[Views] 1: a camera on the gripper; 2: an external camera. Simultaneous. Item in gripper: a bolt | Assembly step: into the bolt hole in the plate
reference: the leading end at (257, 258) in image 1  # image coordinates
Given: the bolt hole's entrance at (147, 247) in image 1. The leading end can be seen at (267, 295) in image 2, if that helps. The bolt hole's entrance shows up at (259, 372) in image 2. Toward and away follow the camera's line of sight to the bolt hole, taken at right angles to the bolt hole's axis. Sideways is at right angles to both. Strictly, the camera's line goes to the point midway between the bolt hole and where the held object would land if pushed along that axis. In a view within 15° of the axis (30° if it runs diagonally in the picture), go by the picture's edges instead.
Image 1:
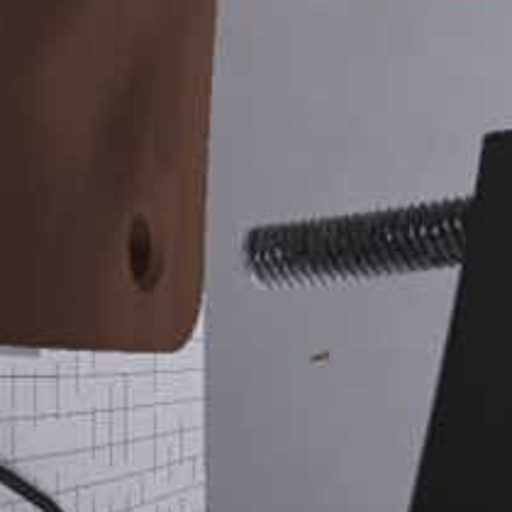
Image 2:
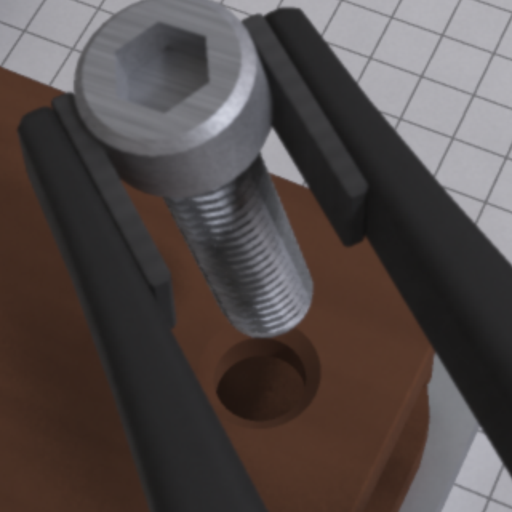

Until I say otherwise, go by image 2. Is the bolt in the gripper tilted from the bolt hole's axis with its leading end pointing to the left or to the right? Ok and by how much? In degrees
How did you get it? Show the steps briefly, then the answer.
Leading end at (267, 295)
50 mm back along its center line: (175, 97)
If it were straight, that would be at (255, 61)
The difference has a component of 81.8 px to the left
At about 9.82 px/mm, that's 81.8 / 9.82 = 8.3 mm
Its rear end leans asin(8.3 / 50) = 10° that way, so its leading end points to the right
Answer: Right, 10°

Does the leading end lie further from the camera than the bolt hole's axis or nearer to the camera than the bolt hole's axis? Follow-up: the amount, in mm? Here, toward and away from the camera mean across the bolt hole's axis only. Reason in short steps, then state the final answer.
Image 2: leading end at (267, 295), bolt hole at (259, 372)
Image 1: leading end at (257, 258), bolt hole at (147, 247)
Let g be the gap along the axis, d the offset away from image 2's camera, and s the offset to the right in image 2
s ≈ 1.5 mm
In image 2 it looks 9.4 mm out along the axis: 0.44 g + 0.9 d - 0.01 s = 9.4
In image 1 it looks 18.6 mm out along the axis: 0.92 g + 0.37 d + 0.16 s = 18.6
Solving: g = 19.6 mm, d = 0.9 mm
Answer: Further, 0.9 mm

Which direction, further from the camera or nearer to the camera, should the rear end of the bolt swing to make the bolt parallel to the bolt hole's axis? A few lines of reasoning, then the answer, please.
Leading end at (267, 295)
50 mm back along its center line: (175, 97)
If it were straight, that would be at (255, 61)
The difference has a component of 27.1 px nearer to the camera
At about 8.03 px/mm, that's 27.1 / 8.03 = 3.4 mm
Its rear end leans asin(3.4 / 50) = 4° that way, so its leading end points further from the camera
Answer: Further

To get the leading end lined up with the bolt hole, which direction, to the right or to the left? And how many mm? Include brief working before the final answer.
Leading end at (267, 295), bolt hole at (259, 372)
Gap along the axis ≈ 19.8 mm
Pushed straight in, it lands at (270, 366)
Its miss has a component of 11.4 px to the right
Scale that way ≈ 7.54 px/mm
Offset = 11.4 / 7.54 = 1.5 mm
Answer: Left, 1.5 mm

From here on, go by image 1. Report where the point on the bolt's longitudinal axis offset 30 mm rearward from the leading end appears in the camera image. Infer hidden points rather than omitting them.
(425, 236)

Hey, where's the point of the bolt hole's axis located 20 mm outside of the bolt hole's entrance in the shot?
(256, 252)

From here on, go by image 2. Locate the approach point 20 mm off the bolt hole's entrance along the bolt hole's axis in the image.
(255, 300)

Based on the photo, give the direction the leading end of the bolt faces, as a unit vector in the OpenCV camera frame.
[0.16, 0.48, 0.86]

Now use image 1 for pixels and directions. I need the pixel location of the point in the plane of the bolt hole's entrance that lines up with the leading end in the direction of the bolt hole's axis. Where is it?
(150, 253)
